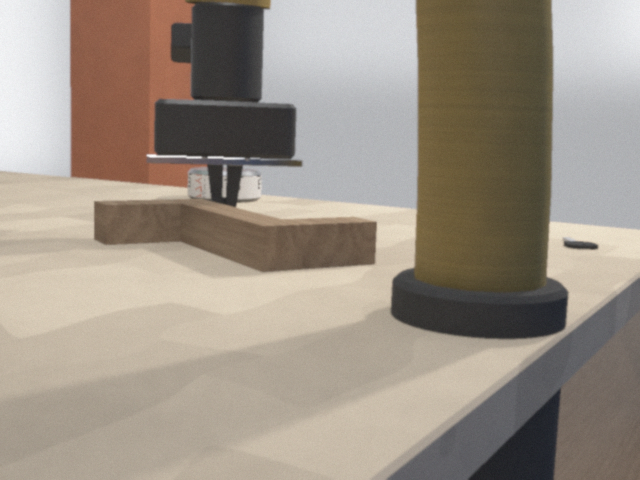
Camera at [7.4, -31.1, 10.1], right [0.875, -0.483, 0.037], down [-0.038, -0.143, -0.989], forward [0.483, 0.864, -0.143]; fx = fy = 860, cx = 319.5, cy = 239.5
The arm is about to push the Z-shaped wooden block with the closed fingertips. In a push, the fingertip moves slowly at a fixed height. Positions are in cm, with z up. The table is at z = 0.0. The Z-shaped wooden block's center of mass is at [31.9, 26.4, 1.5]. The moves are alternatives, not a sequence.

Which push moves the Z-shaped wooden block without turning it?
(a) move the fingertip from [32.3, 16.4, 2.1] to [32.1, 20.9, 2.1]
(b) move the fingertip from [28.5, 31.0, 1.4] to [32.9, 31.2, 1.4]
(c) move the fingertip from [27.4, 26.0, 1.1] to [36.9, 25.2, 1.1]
(a)
